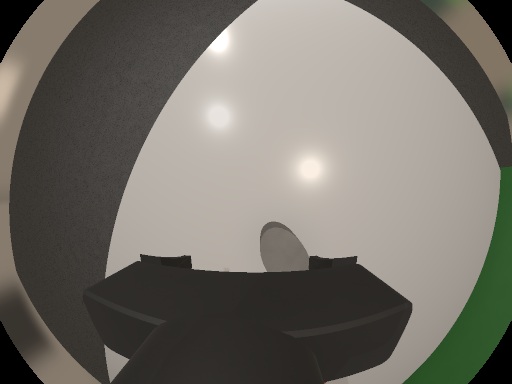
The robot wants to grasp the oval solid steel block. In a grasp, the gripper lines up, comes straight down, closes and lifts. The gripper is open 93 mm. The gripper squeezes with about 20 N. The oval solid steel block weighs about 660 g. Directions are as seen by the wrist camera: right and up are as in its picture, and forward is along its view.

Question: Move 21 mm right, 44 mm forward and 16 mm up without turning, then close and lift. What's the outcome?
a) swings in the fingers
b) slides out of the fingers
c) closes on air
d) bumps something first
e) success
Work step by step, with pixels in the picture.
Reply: Open fingertips: (225, 231) and (316, 229)
Their height above the table: 22 mm
Way in: clear.
The fingers overlap it by 12 mm from their tips.
They meet a corner or a slope.
That's too steep for friction to hold.
Answer: b

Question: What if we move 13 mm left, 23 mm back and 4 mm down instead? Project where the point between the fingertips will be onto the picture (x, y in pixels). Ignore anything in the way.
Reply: (227, 282)
